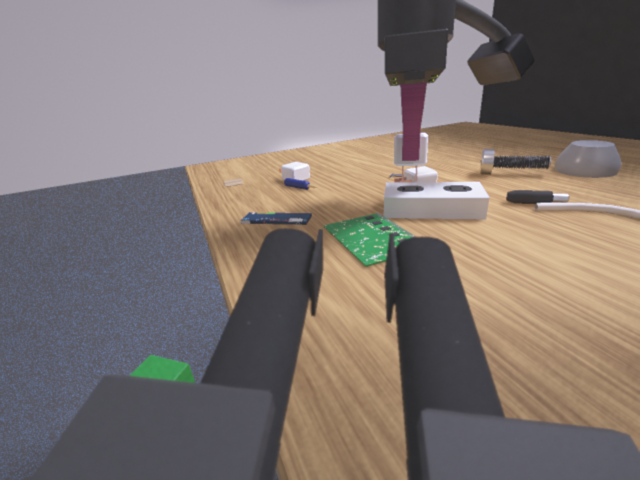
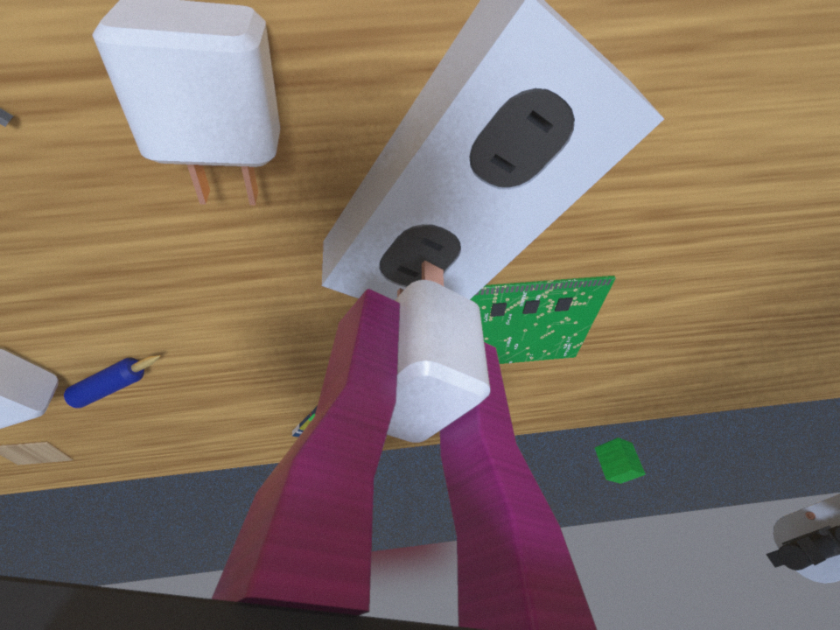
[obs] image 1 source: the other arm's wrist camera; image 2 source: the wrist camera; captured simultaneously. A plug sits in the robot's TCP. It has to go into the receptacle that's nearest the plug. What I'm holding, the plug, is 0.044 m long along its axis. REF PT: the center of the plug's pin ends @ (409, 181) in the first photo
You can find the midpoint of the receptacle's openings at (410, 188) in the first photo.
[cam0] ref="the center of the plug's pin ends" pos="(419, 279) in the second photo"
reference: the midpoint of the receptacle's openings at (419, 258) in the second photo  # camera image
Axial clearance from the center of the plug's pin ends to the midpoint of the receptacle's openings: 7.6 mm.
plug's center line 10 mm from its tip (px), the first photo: (409, 170)
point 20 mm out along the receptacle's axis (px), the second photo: (427, 309)
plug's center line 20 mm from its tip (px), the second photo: (419, 332)
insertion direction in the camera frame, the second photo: [-0.11, -0.77, 0.62]
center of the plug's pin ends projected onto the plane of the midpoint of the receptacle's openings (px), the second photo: (416, 261)
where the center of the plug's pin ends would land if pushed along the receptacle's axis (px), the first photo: (408, 188)
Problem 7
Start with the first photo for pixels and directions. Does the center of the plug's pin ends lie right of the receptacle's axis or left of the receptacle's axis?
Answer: left
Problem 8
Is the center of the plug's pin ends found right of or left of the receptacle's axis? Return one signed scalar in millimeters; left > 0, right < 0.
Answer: 1.4
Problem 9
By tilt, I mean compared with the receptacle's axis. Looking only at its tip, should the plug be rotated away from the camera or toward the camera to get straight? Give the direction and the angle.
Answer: Away from the camera, 7°
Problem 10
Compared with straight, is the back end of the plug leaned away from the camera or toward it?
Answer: Away from the camera
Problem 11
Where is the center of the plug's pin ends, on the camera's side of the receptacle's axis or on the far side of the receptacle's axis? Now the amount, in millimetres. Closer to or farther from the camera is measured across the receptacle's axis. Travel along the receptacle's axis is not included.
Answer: 0.1 mm to the far side
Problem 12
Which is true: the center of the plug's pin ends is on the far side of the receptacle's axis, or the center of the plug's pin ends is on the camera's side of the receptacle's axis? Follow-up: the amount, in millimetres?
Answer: 0.1 mm to the far side
